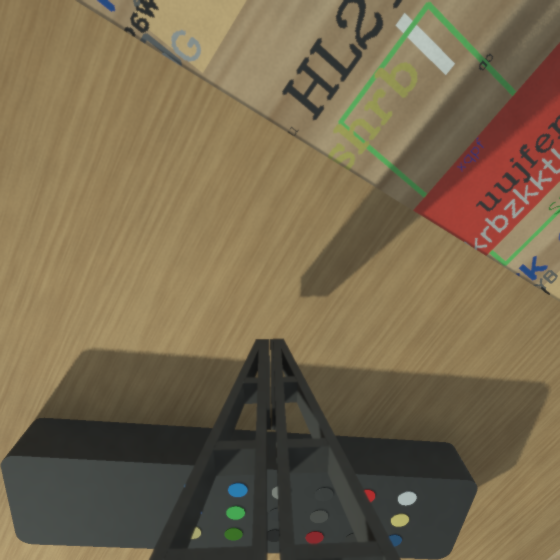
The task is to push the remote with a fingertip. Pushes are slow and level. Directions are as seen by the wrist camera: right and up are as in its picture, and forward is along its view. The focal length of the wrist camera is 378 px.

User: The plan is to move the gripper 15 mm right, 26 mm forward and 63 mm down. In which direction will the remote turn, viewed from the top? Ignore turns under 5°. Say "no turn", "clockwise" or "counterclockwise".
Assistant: clockwise

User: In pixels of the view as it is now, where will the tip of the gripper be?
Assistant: (308, 492)

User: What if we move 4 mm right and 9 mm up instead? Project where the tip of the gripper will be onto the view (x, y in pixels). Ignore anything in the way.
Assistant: (280, 320)

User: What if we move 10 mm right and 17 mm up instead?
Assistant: (298, 295)

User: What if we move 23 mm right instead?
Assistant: (338, 347)

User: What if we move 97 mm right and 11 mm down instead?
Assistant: (559, 379)
